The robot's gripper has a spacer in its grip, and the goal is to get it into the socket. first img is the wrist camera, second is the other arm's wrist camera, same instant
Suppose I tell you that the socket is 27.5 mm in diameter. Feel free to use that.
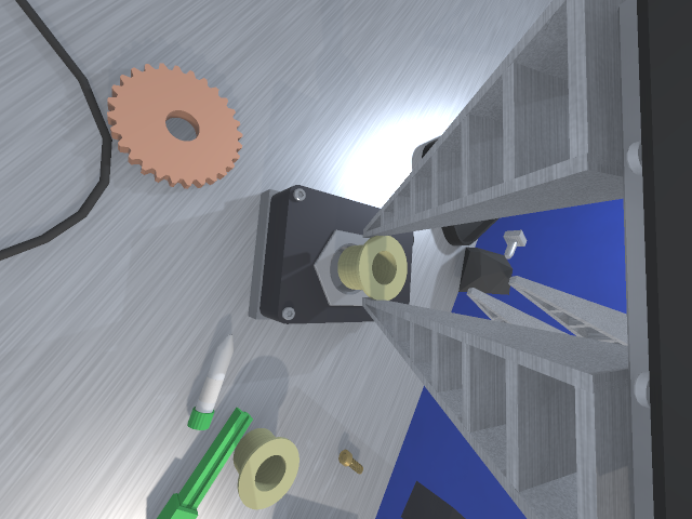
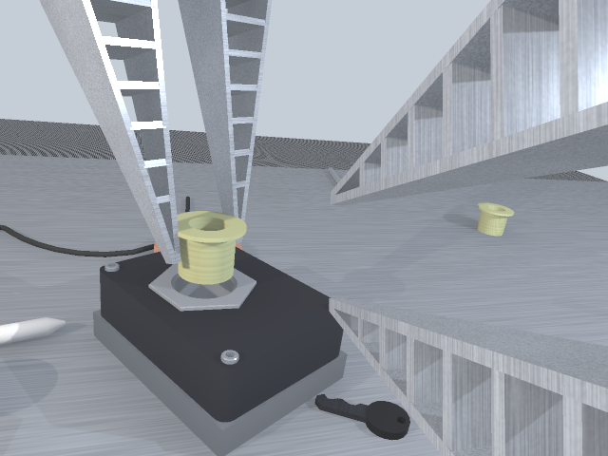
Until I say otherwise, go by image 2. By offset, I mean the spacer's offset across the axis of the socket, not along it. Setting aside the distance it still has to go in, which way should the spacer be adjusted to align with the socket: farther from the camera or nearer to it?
Nearer
